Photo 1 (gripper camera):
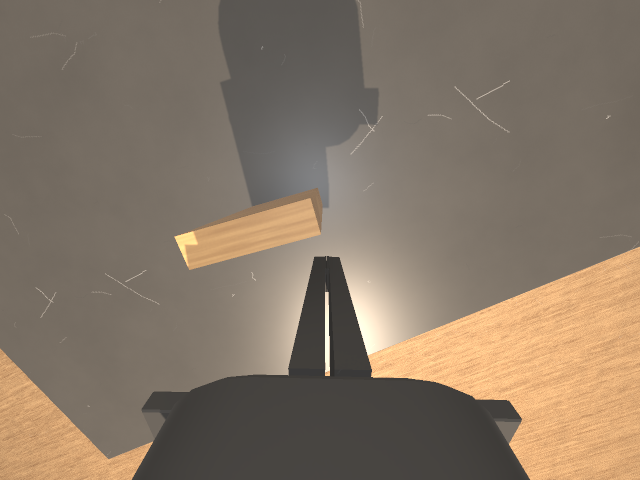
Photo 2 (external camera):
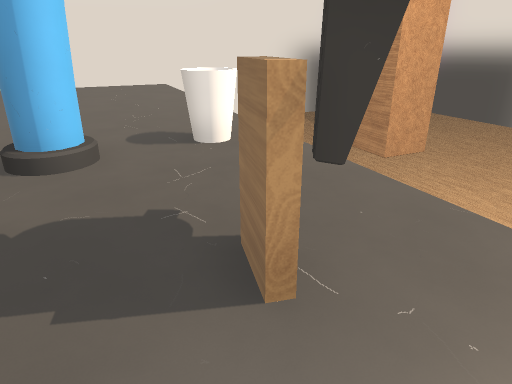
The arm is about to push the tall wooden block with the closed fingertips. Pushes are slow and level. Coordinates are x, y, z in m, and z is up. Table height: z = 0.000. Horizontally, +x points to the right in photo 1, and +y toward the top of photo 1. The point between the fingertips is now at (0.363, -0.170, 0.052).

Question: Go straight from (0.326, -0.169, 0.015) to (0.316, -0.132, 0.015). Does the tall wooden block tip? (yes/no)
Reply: no
